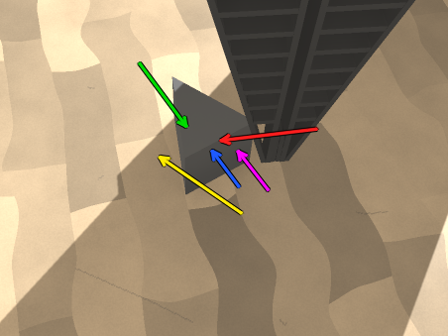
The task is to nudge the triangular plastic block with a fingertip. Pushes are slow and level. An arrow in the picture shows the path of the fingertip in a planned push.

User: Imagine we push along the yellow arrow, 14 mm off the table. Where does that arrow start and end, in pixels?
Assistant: From [241, 213] to [160, 157]

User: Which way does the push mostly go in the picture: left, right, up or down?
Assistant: left

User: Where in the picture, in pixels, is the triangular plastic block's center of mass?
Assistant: [203, 137]

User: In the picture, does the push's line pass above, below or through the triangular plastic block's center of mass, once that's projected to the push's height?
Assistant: Below it

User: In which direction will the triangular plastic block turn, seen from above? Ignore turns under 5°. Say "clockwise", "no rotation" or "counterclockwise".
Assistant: clockwise
